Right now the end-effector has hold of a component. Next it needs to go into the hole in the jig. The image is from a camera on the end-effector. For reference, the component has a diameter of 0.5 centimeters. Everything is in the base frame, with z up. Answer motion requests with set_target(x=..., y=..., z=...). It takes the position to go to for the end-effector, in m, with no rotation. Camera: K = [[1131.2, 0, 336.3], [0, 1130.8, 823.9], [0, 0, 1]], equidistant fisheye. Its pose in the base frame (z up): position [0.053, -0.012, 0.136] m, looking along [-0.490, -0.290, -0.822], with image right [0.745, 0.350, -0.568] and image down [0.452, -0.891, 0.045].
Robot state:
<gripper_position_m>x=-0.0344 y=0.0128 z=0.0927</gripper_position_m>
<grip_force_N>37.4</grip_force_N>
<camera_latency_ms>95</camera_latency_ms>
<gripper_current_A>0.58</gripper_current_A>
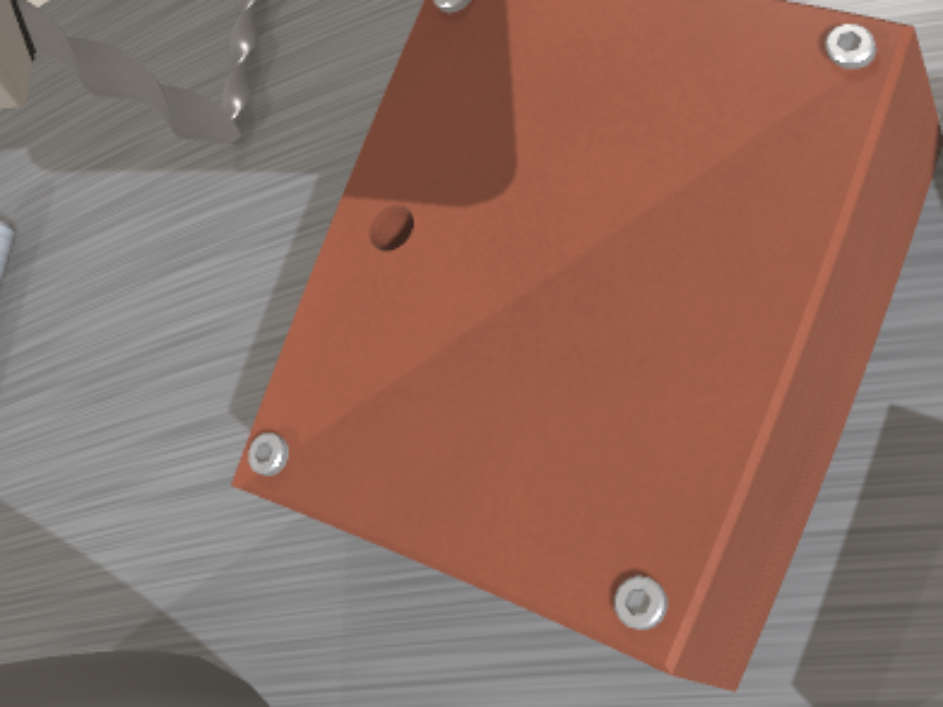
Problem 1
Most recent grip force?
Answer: 37.4 N
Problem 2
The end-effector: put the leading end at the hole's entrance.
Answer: set_target(x=-0.0345, y=0.0144, z=0.0616)
